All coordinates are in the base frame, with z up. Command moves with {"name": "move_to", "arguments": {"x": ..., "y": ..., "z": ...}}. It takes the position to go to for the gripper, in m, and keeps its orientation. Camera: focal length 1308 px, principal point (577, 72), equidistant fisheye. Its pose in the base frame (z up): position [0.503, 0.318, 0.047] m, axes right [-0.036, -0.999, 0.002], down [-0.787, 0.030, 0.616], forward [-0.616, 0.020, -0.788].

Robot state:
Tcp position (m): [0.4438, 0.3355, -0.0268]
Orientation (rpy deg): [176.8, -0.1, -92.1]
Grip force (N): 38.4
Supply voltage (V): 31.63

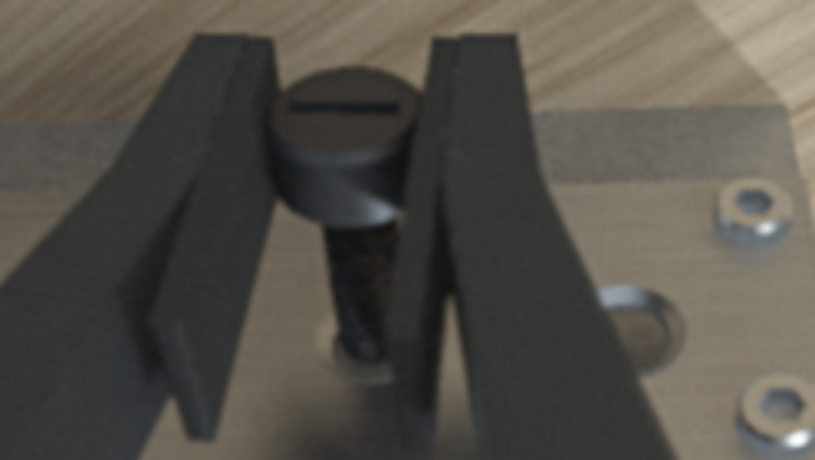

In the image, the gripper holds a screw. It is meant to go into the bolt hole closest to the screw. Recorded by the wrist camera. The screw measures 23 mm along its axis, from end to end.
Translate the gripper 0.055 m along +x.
{"name": "move_to", "arguments": {"x": 0.4988, "y": 0.3355, "z": -0.0268}}
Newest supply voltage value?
31.63 V
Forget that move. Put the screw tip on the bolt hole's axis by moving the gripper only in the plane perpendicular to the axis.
{"name": "move_to", "arguments": {"x": 0.4438, "y": 0.3357, "z": -0.0276}}
